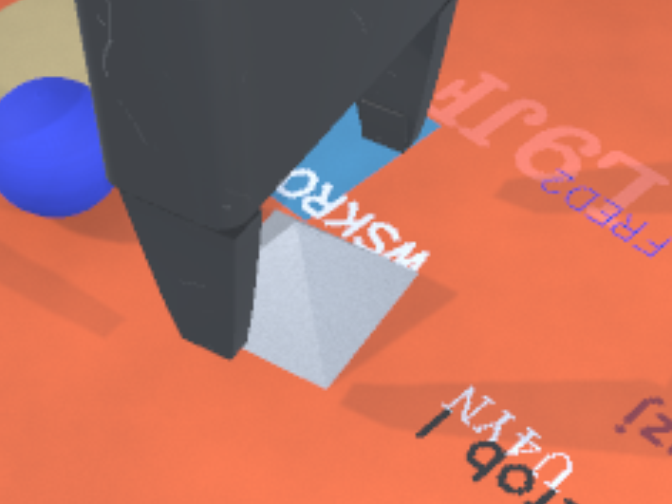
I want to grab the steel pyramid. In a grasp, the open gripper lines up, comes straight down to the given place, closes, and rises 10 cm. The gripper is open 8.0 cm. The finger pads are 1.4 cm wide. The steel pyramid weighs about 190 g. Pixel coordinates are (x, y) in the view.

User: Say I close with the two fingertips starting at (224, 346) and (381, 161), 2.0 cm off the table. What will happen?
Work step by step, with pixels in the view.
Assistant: Way in: clear.
The fingers overlap it by 0.8 cm from their tips.
They meet a corner or a slope.
That's too steep for friction to hold.
Answer: It slips out of the fingers as they lift.
